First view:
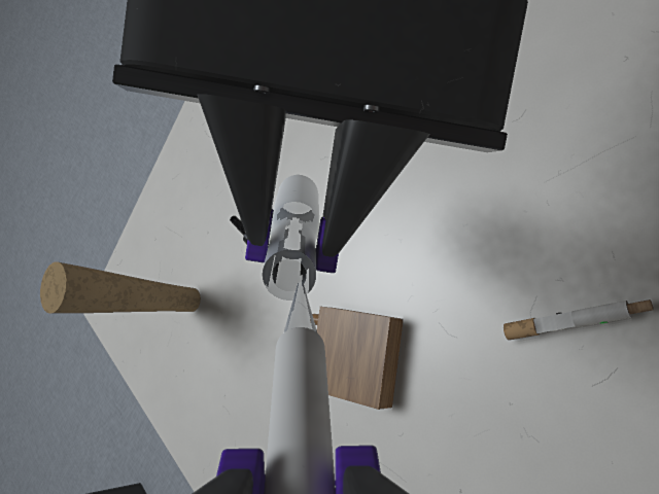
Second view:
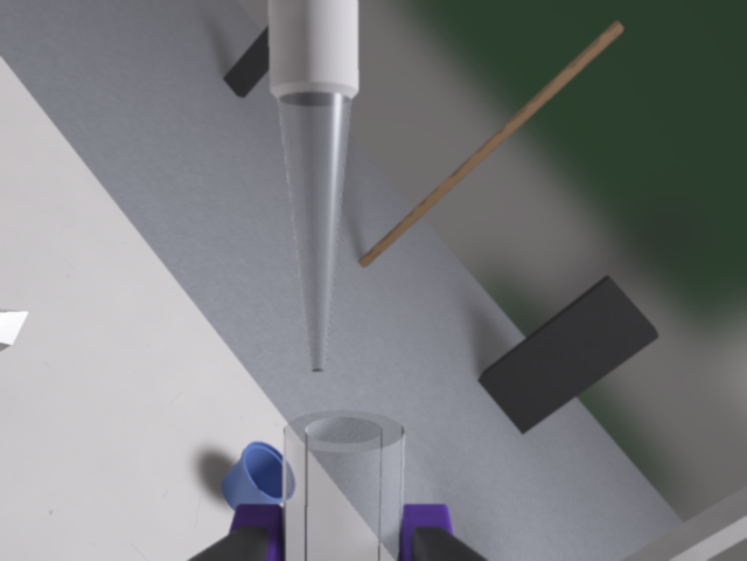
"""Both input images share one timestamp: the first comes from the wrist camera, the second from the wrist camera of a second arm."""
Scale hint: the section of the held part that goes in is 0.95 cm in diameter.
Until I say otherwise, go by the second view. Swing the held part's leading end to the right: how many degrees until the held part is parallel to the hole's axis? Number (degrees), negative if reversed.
-1

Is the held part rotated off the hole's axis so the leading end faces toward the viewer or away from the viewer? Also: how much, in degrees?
Toward, 3 degrees

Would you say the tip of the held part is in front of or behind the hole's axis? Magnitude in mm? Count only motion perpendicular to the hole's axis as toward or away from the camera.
In front, 0.6 mm

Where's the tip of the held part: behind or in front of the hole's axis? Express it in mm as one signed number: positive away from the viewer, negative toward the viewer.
-0.6

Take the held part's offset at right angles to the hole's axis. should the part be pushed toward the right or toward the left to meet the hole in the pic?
toward the right

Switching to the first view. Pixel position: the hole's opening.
[289, 275]

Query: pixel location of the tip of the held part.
[300, 284]

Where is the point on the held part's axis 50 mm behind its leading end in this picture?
[300, 381]

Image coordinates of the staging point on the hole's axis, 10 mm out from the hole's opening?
[287, 287]

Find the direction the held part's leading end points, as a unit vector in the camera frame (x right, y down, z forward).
[-0.03, -0.35, 0.94]

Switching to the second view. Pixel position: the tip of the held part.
[318, 370]

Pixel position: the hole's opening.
[344, 429]

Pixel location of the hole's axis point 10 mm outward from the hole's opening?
[345, 357]

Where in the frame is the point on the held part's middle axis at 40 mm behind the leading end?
[314, 64]

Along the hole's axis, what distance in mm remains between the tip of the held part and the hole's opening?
8.4 mm

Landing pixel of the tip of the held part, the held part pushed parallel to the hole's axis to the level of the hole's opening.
[317, 430]

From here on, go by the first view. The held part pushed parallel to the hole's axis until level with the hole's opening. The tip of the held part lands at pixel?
[301, 275]
